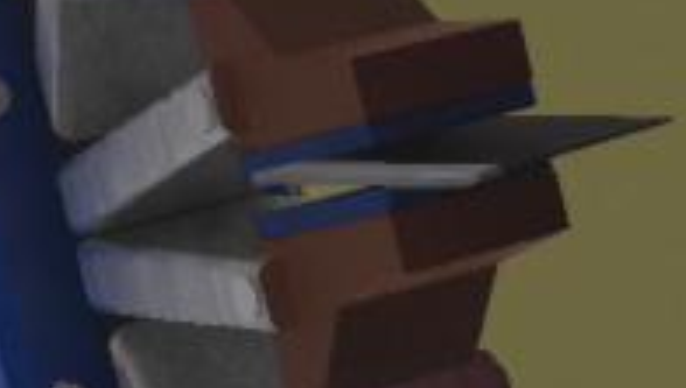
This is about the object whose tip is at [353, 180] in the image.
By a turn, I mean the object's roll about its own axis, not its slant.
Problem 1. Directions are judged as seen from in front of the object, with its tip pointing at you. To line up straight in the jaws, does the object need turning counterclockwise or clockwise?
counterclockwise
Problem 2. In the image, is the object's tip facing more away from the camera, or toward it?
toward
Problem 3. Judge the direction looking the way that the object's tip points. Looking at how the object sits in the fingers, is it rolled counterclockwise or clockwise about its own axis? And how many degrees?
counterclockwise, 14°
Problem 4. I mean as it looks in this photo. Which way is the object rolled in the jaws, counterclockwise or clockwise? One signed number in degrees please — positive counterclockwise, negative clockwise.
-14
